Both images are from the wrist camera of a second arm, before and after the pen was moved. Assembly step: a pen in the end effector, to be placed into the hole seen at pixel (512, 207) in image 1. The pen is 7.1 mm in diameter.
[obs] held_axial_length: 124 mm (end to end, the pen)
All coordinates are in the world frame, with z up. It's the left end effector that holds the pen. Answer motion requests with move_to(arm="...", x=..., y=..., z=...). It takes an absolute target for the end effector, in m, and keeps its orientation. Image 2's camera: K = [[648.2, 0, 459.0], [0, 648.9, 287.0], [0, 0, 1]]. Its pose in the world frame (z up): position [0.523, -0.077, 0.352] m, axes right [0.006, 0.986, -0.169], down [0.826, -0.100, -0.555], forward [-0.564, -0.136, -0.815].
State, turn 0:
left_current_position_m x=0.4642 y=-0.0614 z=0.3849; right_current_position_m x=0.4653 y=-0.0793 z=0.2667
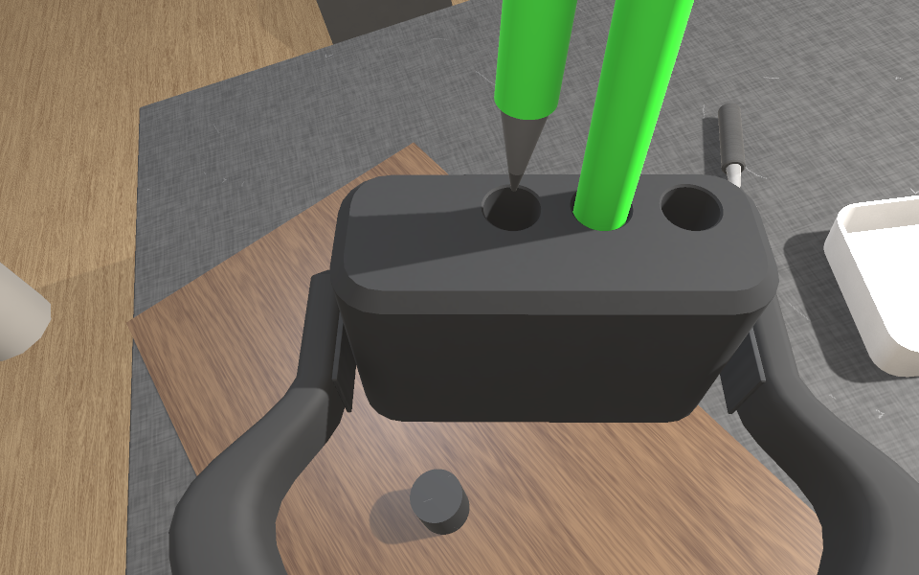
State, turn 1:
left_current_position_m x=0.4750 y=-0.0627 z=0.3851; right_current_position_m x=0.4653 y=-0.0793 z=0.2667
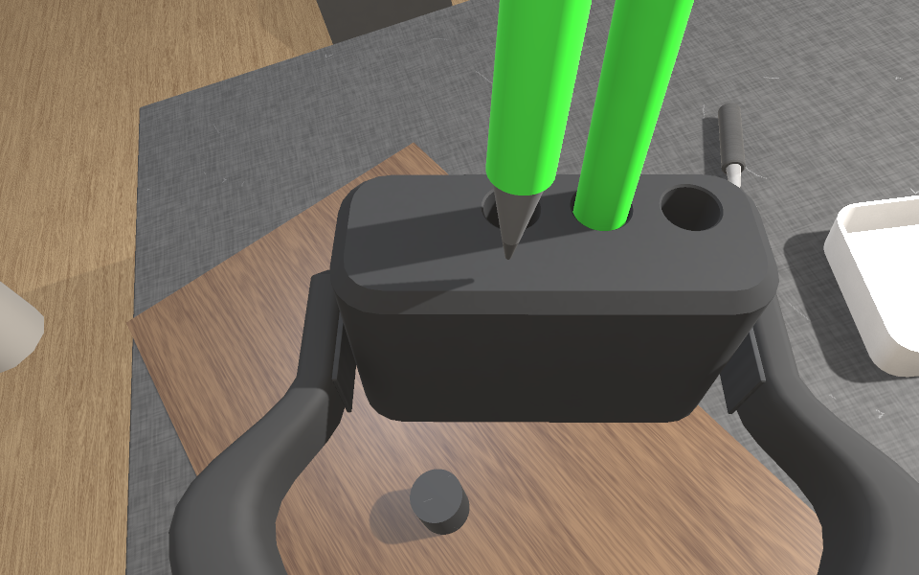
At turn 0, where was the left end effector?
x=0.4642 y=-0.0614 z=0.3849
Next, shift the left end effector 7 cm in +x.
move_to(arm="left", x=0.5450, y=-0.0627, z=0.3851)
